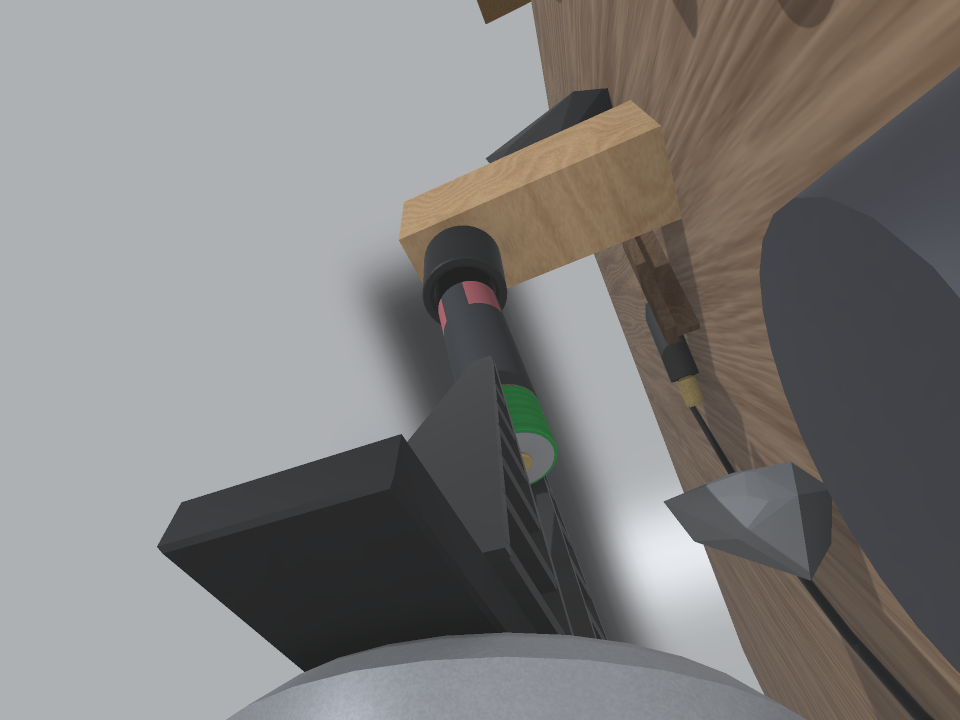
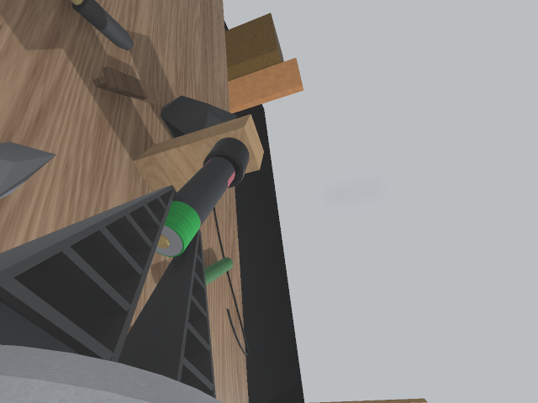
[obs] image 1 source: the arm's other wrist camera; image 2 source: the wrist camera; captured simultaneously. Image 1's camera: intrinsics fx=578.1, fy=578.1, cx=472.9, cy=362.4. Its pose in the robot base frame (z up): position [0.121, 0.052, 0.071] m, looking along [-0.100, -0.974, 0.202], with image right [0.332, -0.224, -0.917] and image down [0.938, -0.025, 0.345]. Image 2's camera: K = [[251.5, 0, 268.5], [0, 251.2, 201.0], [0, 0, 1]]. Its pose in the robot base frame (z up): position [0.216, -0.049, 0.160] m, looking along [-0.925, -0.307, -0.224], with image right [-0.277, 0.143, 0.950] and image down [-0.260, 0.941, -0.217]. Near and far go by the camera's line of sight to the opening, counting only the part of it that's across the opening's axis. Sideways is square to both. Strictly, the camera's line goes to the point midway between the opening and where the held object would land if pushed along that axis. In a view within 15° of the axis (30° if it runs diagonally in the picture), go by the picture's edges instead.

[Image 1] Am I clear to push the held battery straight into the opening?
Not yet. Swing the held battery's tail end 7.1° left, pivoting on its tip. Move the held battery 0.7 mm left and 1.5 mm towards the camera. Then guide it straight in.
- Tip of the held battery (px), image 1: x=468, y=307
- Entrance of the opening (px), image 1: x=465, y=296
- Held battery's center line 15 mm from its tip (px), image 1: x=476, y=334
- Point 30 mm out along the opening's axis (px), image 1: x=468, y=352
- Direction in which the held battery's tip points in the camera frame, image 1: [-0.17, -0.59, 0.79]
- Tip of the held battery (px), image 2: x=220, y=170
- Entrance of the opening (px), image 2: x=223, y=170
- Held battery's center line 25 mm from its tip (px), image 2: x=204, y=190
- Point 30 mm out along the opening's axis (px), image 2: x=210, y=195
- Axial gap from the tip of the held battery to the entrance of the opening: 4.0 mm
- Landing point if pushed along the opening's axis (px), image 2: x=222, y=167
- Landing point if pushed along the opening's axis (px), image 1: x=467, y=300
